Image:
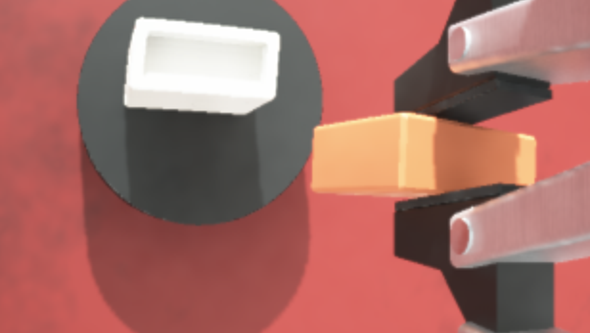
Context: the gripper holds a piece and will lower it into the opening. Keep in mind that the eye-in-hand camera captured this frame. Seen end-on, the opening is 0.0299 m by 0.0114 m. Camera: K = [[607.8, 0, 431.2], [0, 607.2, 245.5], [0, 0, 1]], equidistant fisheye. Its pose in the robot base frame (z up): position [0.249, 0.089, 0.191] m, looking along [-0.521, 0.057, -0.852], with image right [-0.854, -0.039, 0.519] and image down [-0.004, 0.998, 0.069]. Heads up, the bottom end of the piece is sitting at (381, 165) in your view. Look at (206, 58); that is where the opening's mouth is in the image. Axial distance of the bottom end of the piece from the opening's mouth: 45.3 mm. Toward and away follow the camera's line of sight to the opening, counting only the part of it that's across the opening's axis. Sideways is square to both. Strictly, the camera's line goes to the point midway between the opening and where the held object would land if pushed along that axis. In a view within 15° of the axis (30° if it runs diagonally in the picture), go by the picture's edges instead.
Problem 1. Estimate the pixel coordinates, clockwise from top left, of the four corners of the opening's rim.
(146, 29), (268, 42), (265, 87), (141, 77)

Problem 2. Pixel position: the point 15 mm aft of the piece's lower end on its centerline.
(440, 162)

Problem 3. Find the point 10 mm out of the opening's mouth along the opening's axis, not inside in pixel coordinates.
(214, 48)

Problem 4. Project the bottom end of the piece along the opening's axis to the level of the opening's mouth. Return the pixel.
(298, 175)

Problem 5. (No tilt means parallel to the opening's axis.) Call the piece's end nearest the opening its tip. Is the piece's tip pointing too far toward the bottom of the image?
No

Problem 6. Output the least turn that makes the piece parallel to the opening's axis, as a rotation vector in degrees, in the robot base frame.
[0, 12, 0]

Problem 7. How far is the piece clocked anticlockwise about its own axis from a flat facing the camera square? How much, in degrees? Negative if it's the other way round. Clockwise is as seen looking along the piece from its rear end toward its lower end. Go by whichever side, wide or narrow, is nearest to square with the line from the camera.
-6.9

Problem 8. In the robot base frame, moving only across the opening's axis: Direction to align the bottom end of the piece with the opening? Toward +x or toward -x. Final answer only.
+x

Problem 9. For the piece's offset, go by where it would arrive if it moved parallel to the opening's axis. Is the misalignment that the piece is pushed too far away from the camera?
Yes

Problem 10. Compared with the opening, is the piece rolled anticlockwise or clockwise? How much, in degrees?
0.0 deg

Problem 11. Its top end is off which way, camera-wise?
Away from the camera.

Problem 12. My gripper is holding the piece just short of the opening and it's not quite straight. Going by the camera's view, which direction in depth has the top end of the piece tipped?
Away from the camera

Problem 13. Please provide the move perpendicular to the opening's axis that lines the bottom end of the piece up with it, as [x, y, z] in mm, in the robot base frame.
[24.7, -26.4, 0.0]
